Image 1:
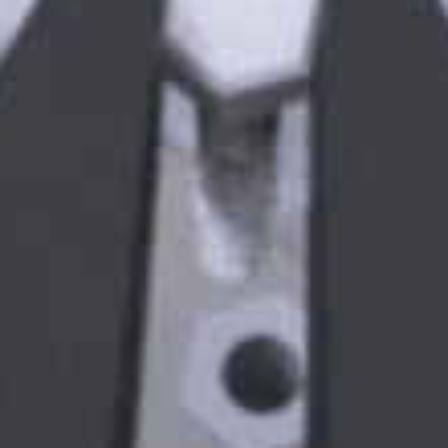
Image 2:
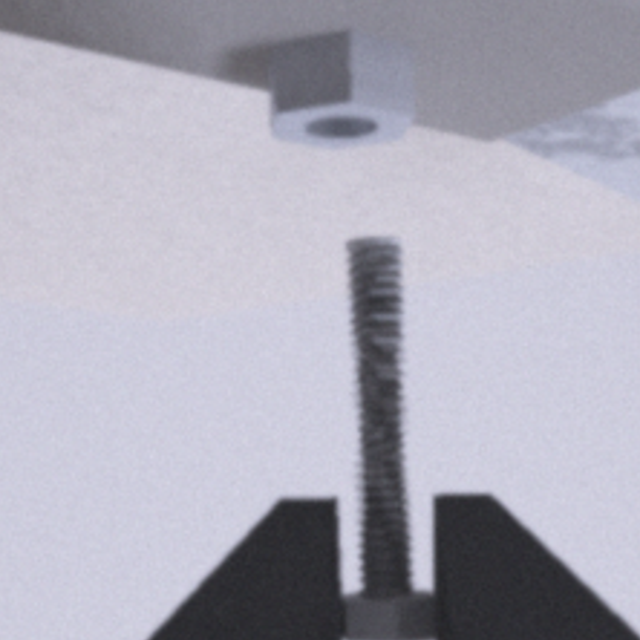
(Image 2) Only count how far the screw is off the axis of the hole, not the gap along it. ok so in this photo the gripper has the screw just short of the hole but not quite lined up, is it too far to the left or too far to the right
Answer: too far to the right

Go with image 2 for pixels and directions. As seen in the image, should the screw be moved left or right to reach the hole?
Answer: Left

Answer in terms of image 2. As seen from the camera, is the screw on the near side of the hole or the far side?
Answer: far

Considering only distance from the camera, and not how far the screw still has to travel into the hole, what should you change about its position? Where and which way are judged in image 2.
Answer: Move it closer to the camera

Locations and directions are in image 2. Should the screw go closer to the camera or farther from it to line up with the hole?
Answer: Closer

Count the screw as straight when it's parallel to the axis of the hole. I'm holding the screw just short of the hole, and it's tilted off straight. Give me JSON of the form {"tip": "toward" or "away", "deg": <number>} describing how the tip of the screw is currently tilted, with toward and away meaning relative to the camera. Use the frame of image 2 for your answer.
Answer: {"tip": "toward", "deg": 3}
